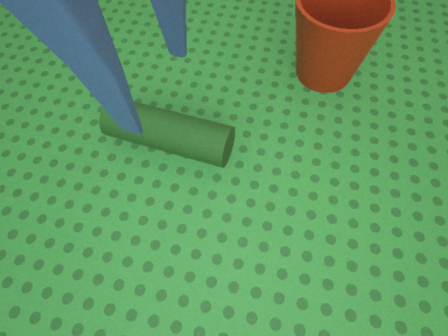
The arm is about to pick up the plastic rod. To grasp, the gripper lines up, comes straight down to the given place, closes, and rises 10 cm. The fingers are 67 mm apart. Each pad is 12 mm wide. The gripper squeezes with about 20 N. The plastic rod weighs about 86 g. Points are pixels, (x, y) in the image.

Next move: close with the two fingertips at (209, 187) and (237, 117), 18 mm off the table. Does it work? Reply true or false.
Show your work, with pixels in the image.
Way in: clear.
The fingers overlap it by 17 mm from their tips.
Width at the pads: 33 mm
Once gripped, the pads press on it about 5° from head-on.
Weight: about 86 g
Center of mass: (168, 131), 51 mm horizontally from the middle of where it's gripped
The pads can hold that.
Answer: true
